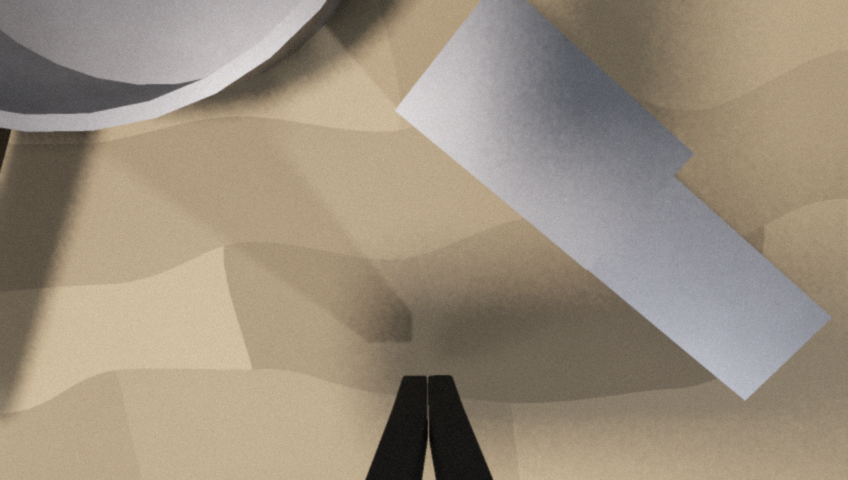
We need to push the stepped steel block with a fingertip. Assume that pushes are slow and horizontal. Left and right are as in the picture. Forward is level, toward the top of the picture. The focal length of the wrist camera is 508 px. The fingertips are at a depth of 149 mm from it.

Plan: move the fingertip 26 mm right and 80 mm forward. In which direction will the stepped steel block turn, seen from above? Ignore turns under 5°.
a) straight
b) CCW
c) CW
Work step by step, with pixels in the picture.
The push goes from (427, 392) to (526, 111).
In the picture, it goes mostly up.
The center of mass is at (585, 185). Projected to the push's height, it's at (589, 186).
The push's line passes left of the center of mass.
Pushing up, left of the center of mass, turns it clockwise.
Answer: c
